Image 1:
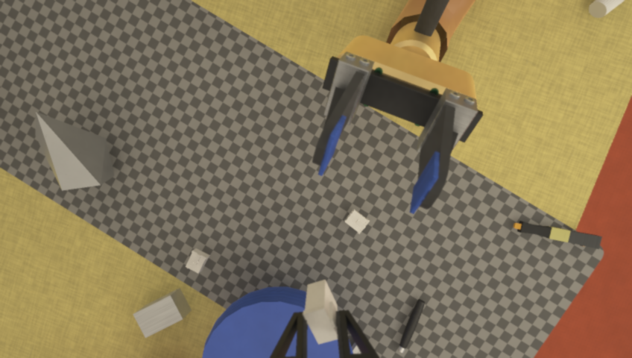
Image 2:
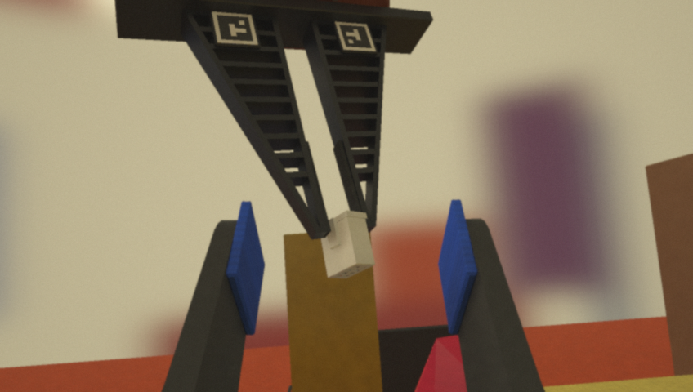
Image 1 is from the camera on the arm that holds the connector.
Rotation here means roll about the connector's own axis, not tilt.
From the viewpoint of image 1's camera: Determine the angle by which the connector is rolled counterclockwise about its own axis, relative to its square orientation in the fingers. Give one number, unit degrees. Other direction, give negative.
19.6
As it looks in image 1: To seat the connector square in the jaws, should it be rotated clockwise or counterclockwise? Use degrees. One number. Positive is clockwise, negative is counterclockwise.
19.6
